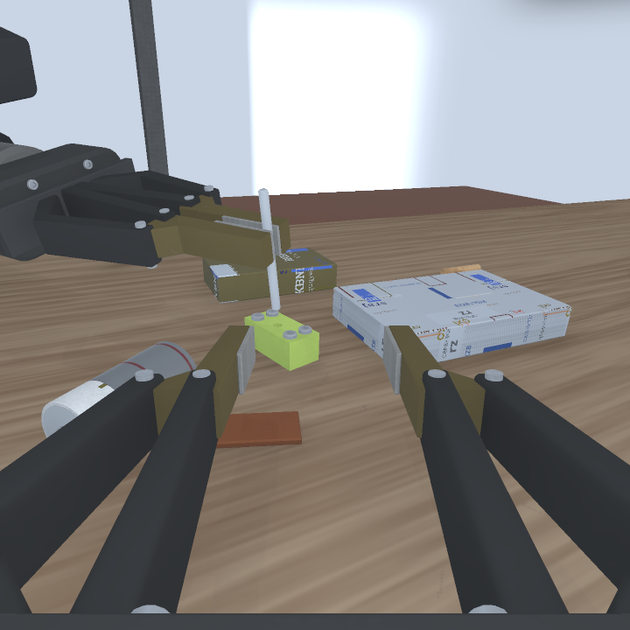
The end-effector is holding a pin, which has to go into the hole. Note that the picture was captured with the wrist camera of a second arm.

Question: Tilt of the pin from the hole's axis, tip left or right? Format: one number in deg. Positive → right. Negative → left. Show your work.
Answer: Tip at (276, 309)
50 mm back along its center line: (265, 210)
If it were straight, that would be at (275, 203)
The difference has a component of 9.6 px left
At about 2.34 px/mm, that's 9.6 / 2.34 = 4.1 mm
Its top leans asin(4.1 / 50) = 5° that way, so its tip points right
=> 5

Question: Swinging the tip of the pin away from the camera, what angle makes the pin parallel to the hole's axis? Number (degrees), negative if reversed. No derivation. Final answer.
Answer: -12
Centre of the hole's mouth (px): (277, 325)
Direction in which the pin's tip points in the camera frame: [0.04, 0.81, 0.59]
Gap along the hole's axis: 10.2 mm
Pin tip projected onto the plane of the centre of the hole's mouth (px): (276, 328)
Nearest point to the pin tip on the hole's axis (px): (277, 306)
